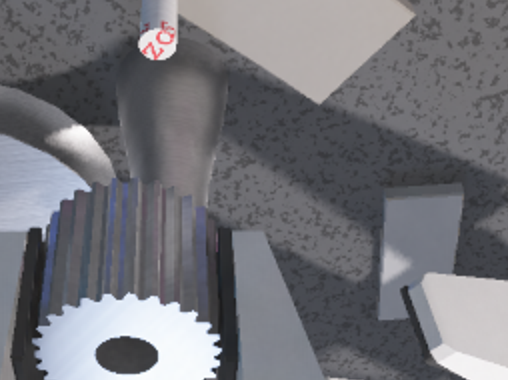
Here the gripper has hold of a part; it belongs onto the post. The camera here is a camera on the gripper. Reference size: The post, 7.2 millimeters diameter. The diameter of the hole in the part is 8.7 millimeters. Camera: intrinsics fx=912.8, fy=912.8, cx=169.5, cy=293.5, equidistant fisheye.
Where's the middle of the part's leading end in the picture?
[131, 241]
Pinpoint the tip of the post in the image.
[157, 44]
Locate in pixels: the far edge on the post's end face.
[156, 60]
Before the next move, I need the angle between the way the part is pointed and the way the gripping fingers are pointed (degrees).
0.0°
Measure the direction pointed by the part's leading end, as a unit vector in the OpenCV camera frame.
[0.00, -0.76, 0.65]
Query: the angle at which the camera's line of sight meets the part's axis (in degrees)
46.1°
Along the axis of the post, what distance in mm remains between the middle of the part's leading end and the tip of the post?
52.0 mm
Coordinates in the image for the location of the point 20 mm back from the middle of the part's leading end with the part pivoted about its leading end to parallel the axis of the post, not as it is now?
[125, 347]
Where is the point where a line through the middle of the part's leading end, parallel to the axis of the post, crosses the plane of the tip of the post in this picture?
[143, 46]
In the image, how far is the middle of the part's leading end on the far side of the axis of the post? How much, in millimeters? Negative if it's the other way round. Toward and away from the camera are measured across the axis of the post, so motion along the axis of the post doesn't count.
+0.4
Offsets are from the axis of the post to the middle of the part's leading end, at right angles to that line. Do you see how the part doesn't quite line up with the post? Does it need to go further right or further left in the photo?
It needs to go further right.
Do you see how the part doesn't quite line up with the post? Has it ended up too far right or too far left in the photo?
It's ended up too far left.
